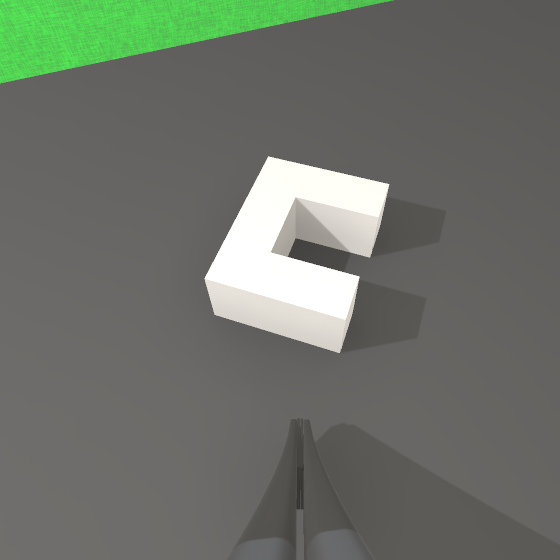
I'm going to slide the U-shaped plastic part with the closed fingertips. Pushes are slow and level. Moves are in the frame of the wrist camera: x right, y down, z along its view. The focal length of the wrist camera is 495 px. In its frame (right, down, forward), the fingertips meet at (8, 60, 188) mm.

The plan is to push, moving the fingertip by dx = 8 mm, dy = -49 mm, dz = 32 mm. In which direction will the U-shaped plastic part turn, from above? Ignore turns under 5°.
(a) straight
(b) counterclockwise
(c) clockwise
b

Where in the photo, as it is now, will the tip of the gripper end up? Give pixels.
(314, 304)

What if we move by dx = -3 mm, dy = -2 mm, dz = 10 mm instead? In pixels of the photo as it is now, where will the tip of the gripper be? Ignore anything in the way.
(292, 424)
